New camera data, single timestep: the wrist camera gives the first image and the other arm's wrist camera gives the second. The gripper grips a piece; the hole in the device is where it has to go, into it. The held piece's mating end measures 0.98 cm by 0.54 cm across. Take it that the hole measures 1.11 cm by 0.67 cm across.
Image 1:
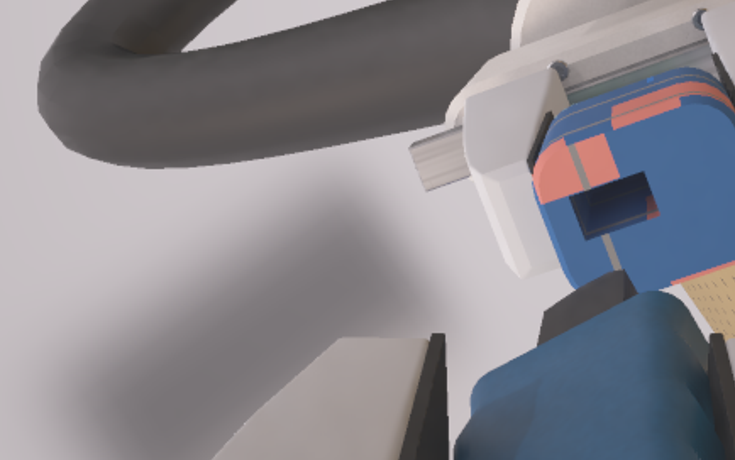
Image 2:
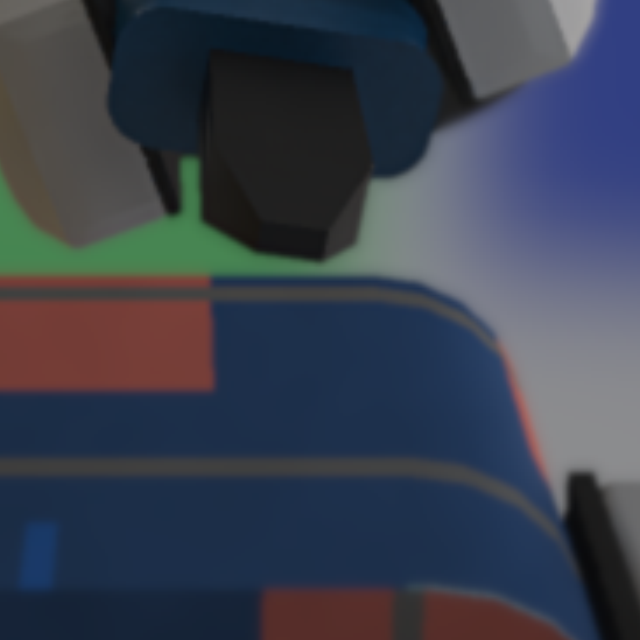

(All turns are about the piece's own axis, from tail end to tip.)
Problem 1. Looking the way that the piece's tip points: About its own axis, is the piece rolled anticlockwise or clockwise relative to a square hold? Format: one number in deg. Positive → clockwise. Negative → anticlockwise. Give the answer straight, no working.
-30
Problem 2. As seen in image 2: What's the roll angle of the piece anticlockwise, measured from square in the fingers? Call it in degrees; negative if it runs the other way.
-30
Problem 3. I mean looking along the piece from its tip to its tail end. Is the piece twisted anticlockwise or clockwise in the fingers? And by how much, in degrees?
30° clockwise
